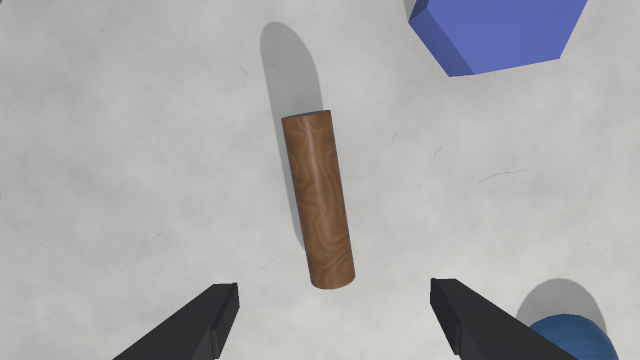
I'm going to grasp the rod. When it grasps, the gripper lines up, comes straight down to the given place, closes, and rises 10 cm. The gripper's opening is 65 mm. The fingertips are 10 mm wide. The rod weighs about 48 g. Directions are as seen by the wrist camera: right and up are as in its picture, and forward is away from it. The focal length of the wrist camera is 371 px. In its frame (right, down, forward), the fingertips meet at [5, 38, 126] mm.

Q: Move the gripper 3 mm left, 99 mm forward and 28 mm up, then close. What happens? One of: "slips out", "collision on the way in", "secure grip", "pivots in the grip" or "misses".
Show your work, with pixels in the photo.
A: Open fingertips: [269, 198] and [376, 195]
Their height above the table: 26 mm
Way in: clear.
The fingers overlap it by 4 mm from their tips.
They meet a corner or a slope.
That's too steep for friction to hold.
Answer: slips out

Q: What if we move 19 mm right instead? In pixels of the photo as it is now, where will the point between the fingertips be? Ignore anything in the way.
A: [388, 292]

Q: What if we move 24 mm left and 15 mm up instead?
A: [262, 249]

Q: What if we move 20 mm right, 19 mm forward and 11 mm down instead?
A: [383, 306]
